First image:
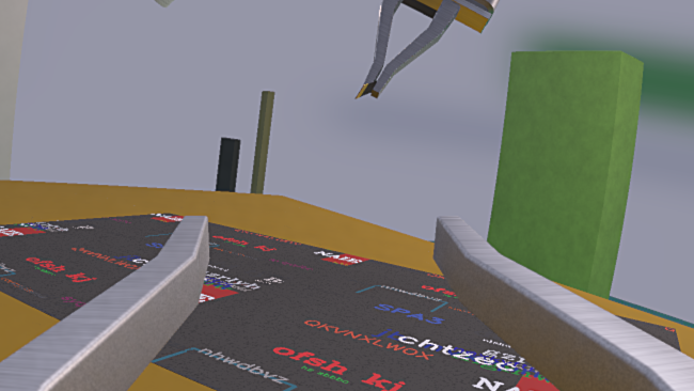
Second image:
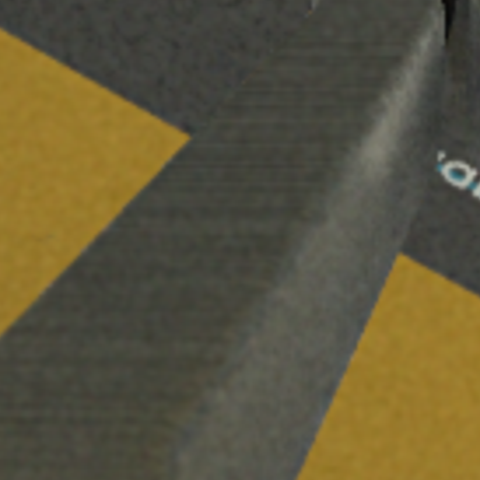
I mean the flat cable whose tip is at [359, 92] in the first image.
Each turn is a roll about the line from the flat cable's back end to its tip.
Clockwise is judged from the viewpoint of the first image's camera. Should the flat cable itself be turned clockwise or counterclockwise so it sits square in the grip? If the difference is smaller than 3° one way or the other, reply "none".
counterclockwise

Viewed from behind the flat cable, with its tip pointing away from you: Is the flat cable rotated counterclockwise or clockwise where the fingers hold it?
counterclockwise
